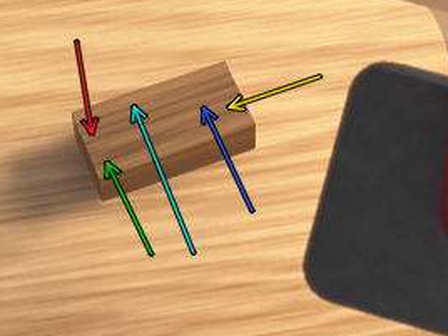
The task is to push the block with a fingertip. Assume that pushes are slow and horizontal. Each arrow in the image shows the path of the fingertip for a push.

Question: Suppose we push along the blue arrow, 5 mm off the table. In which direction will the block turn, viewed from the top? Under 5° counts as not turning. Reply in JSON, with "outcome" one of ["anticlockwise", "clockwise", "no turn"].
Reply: {"outcome": "anticlockwise"}
